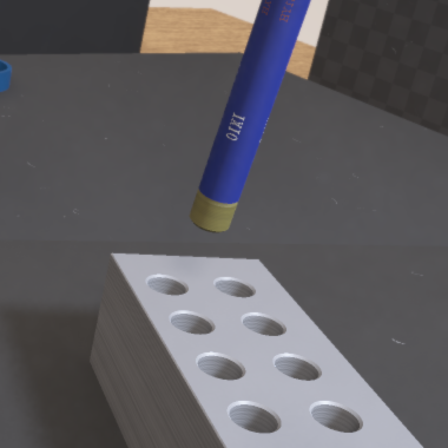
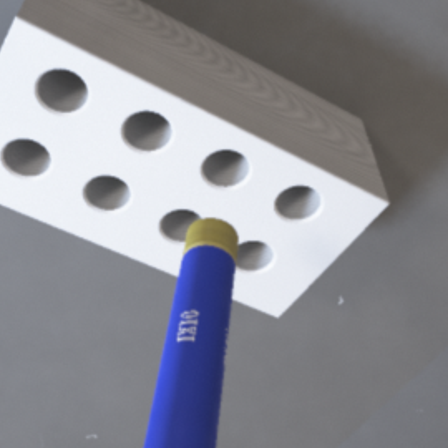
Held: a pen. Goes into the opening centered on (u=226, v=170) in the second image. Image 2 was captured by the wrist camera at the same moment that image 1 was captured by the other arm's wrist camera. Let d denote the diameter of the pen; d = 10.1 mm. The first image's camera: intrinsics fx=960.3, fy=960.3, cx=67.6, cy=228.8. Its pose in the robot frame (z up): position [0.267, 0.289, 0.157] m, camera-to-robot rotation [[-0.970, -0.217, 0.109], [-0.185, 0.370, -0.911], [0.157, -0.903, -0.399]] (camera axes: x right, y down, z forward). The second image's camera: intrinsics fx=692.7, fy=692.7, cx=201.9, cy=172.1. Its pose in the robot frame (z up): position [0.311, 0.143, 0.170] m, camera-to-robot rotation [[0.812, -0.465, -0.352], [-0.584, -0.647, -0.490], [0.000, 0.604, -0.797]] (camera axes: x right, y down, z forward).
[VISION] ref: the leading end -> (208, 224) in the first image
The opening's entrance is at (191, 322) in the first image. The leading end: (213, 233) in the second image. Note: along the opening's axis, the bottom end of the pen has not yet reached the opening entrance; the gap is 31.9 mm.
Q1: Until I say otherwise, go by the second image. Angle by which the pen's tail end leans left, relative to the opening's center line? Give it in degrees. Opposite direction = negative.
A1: 7
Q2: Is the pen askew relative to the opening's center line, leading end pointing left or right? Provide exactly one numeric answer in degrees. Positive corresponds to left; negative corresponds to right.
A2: -7
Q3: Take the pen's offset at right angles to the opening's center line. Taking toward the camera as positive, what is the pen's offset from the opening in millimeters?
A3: 9 mm
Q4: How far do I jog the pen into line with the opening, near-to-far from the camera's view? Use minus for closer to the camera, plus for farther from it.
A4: +9 mm
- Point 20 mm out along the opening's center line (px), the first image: (208, 255)
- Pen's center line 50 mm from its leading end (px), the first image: (275, 29)
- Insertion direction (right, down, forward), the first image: [-0.16, 0.90, 0.40]
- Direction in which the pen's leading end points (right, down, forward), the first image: [-0.23, 0.85, 0.47]
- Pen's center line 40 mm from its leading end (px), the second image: (185, 414)
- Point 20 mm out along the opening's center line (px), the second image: (228, 226)
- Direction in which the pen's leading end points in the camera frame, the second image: [0.12, -0.59, 0.80]
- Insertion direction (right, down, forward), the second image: [0.00, -0.60, 0.80]
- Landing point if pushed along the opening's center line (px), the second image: (211, 140)
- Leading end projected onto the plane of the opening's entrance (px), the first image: (181, 336)
